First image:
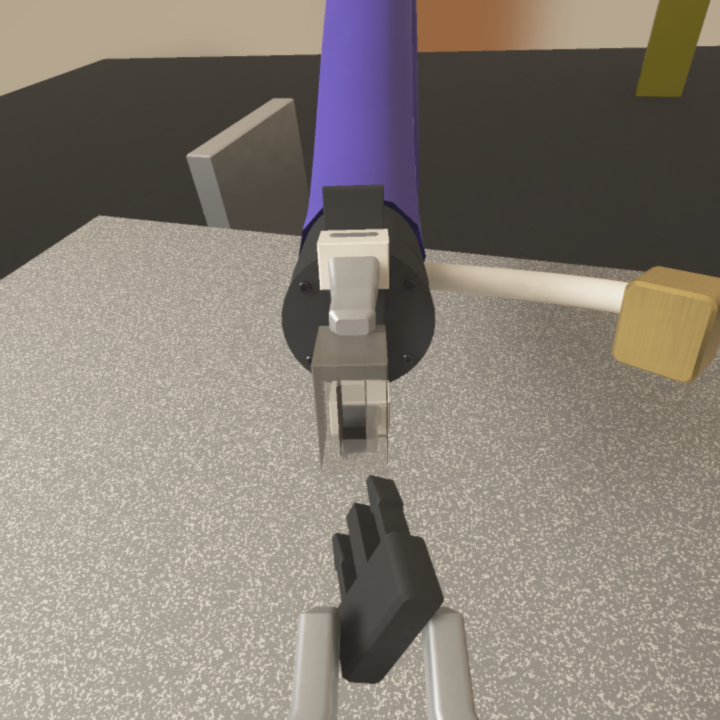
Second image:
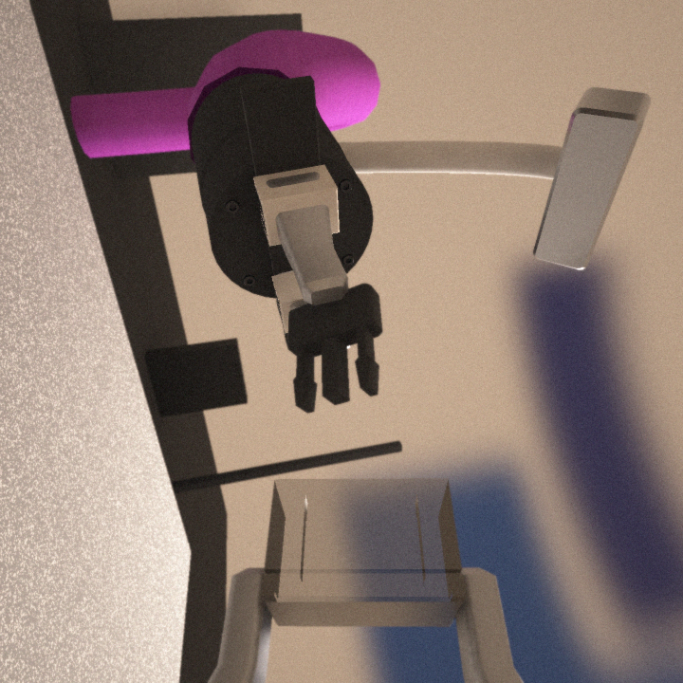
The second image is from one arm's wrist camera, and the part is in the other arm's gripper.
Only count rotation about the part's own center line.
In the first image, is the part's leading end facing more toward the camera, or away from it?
Away

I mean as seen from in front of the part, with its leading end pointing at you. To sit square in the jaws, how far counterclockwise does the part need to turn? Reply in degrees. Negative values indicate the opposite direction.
-27

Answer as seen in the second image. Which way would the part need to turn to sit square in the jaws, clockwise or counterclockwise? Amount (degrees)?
27 degrees clockwise

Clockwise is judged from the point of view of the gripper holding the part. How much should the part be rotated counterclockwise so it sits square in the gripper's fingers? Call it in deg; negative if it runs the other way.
27
